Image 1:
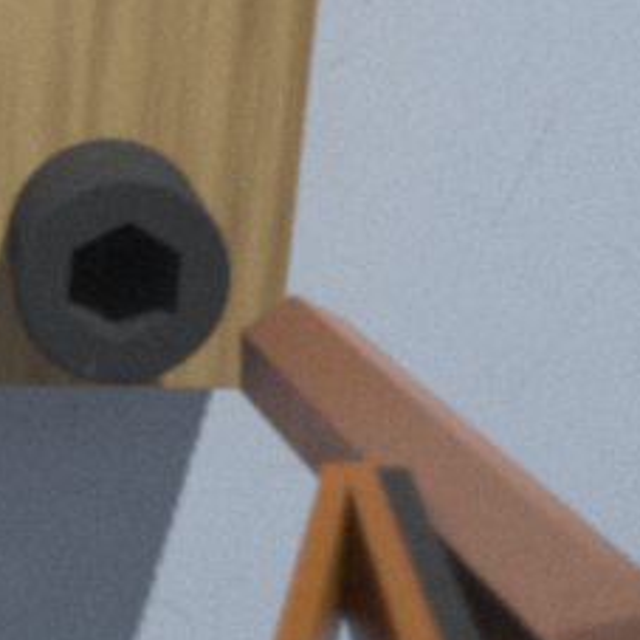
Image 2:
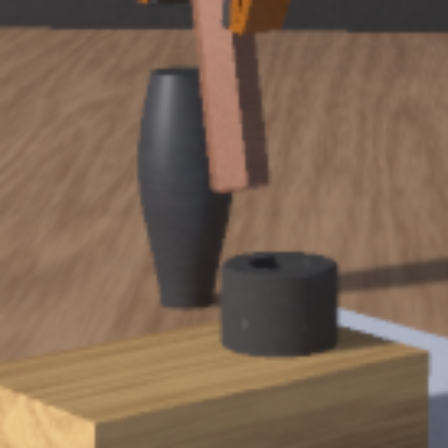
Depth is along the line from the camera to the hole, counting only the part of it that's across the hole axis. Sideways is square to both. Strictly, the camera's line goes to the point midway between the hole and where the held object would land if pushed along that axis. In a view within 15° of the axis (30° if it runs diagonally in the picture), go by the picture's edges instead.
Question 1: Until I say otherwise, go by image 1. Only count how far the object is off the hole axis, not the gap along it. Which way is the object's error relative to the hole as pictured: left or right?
Right
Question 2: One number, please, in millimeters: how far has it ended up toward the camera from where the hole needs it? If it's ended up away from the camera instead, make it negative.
-7 mm
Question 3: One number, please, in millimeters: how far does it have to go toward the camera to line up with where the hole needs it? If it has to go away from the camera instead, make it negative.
+7 mm
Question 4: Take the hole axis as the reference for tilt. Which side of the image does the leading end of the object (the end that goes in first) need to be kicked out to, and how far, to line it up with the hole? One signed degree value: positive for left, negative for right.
-8°
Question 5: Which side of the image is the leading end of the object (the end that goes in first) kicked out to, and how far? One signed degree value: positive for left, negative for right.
8°
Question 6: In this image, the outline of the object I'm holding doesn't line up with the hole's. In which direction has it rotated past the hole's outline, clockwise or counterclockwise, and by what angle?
Counterclockwise, 5°.
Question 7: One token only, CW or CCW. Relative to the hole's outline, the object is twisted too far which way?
CCW
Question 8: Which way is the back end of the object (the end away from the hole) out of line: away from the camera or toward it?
Away from the camera
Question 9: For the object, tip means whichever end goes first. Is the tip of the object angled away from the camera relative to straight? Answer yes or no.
no
